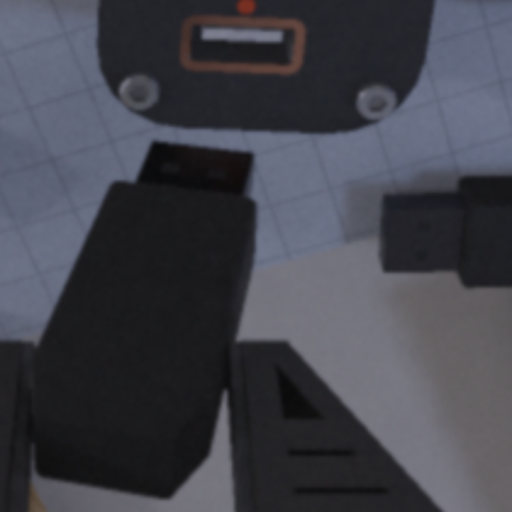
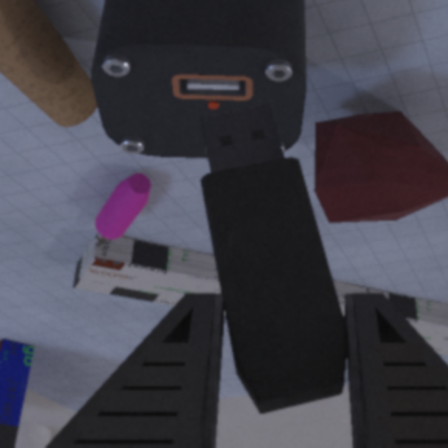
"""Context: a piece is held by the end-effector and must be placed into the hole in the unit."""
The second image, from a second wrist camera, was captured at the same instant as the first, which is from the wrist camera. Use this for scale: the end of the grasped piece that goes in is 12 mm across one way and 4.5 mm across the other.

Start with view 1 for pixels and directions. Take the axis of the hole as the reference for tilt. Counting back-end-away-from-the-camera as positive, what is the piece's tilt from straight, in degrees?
-3 degrees
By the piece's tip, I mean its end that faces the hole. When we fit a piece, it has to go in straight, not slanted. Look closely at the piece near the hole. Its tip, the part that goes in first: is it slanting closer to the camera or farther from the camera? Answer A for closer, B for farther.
B
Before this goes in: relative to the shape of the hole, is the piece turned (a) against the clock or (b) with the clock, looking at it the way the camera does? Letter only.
a
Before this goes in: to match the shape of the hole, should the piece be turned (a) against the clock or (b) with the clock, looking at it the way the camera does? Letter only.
b
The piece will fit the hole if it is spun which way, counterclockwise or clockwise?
clockwise
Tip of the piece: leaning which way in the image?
Right
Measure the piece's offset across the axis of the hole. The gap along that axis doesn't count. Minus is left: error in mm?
-7 mm
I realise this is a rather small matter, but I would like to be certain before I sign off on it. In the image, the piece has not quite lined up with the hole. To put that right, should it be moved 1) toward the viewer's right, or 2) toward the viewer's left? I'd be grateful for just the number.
1
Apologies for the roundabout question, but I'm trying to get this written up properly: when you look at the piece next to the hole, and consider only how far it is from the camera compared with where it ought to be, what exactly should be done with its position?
Move it closer to the camera
